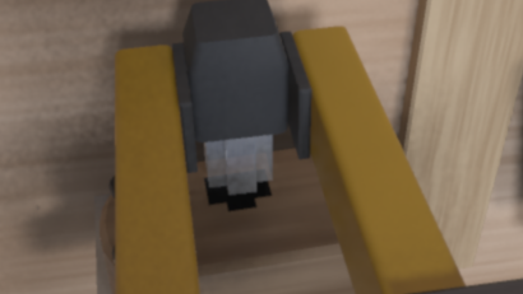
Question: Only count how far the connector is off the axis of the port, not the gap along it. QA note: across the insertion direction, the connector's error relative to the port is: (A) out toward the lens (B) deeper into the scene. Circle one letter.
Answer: A
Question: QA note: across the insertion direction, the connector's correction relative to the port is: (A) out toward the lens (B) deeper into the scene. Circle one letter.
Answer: B
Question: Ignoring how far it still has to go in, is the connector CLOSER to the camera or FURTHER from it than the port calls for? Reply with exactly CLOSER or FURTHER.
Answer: CLOSER
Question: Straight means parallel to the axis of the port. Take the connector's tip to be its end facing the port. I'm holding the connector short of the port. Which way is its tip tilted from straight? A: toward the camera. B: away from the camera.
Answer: B
